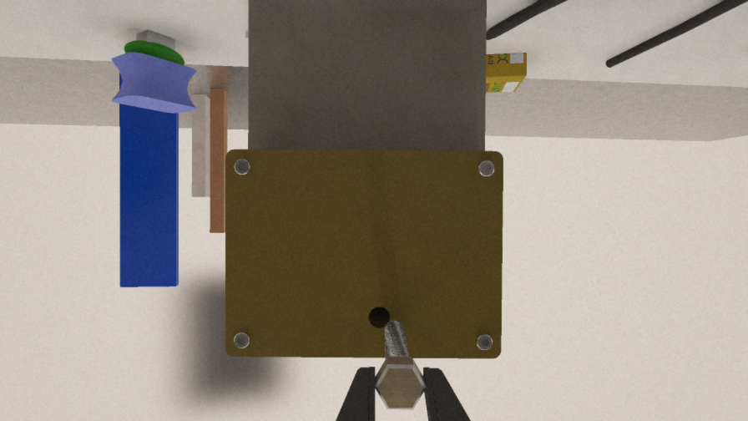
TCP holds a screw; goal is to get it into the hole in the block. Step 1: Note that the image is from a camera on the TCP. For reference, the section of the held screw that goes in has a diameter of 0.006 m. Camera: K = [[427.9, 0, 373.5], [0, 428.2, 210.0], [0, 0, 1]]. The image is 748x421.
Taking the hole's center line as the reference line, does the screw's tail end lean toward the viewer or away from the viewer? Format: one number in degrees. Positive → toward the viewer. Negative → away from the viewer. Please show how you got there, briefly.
If it were straight, the screw would be seen about 17° from end-on
It's seen about 16° from end-on
Its tail end leans 17 - 16 = 1° toward the viewer, so its tip points away from the viewer
So: 1

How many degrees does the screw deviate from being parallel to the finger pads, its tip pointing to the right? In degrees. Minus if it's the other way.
1

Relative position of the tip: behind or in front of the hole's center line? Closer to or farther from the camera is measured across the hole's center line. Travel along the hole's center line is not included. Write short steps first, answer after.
Tip at [394, 329], hole at [379, 317]
Gap along the axis ≈ 2.9 mm
Pushed straight in, it lands at [393, 326]
Its miss has a component of 10.9 px away from the viewer
Scale that way ≈ 3.22 px/mm
Offset = 10.9 / 3.22 = 3.4 mm
So: behind
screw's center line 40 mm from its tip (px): [400, 385]
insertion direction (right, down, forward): [0.00, -0.01, 1.00]
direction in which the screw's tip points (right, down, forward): [0.01, -0.01, 1.00]
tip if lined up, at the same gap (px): [379, 320]
